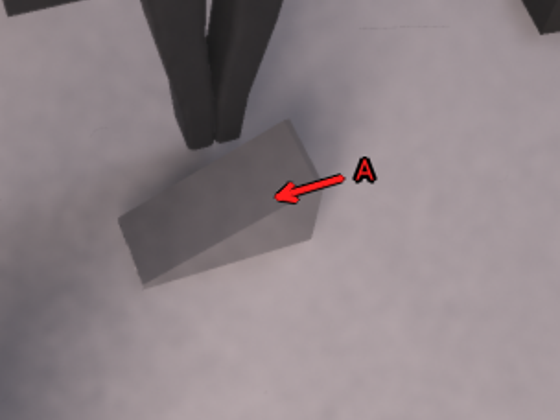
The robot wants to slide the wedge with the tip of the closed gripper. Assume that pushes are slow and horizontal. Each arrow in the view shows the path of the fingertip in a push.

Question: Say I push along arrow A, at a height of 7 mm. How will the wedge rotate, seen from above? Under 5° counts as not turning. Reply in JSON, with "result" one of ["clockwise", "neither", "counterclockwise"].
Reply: {"result": "neither"}

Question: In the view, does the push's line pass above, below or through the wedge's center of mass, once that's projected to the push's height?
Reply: Through it

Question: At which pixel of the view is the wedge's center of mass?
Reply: [238, 206]

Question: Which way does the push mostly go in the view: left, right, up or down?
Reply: left

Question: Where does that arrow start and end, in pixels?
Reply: From [340, 178] to [279, 196]
